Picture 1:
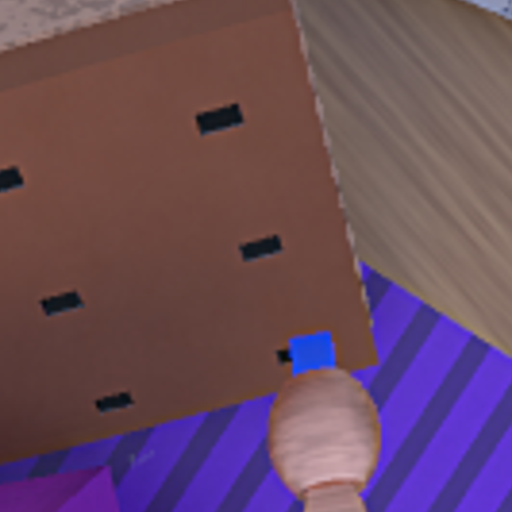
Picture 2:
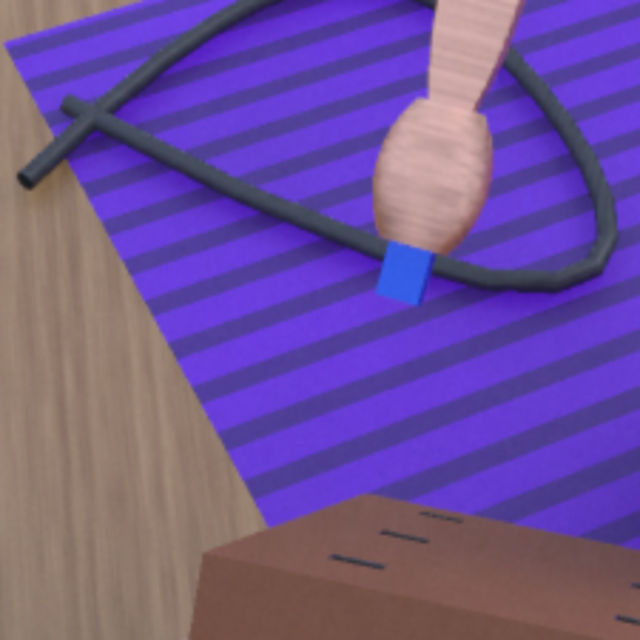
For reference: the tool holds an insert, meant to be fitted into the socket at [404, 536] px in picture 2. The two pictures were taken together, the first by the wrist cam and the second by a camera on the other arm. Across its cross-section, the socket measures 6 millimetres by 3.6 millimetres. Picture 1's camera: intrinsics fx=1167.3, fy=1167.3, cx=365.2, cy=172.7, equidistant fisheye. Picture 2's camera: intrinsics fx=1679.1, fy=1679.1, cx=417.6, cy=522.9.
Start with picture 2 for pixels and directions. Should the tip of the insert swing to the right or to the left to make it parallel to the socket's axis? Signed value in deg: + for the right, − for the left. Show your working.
Tip at (398, 300)
30 mm back along its center line: (467, 48)
If it were straight, that would be at (444, 43)
The difference has a component of 23.7 px to the right
At about 8.63 px/mm, that's 23.7 / 8.63 = 2.7 mm
Its back end leans asin(2.7 / 30) = 5° that way, so its tip points to the left
Final answer: 5

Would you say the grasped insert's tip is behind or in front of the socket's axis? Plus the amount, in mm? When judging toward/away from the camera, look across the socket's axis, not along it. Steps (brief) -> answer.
Picture 2: tip at (398, 300), socket at (404, 536)
Picture 1: tip at (311, 341), socket at (261, 248)
Let g be the gap along the axis, d the offset away from picture 2's camera, and s the offset to the right in picture 2
s ≈ -5.9 mm
In picture 2 it looks 27.4 mm out along the axis: 0.99 g + 0.14 d = 27.4
In picture 1 it looks 13.1 mm out along the axis: 0.7 g + 0.69 d + 0.18 s = 13.1
Solving: g = 28.9 mm, d = -8.8 mm
Final answer: 8.8 mm in front
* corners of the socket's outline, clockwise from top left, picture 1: (239, 246), (277, 235), (282, 251), (245, 261)
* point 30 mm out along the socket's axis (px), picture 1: (297, 400)
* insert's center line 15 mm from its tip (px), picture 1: (323, 435)
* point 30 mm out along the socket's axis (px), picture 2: (448, 300)
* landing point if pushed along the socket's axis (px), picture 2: (355, 538)
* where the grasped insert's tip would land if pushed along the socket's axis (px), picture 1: (273, 195)
